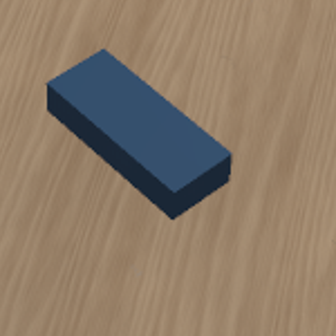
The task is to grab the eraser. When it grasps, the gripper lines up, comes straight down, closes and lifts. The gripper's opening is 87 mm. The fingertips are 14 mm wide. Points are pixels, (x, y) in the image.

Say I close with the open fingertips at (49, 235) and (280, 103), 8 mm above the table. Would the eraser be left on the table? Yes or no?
No
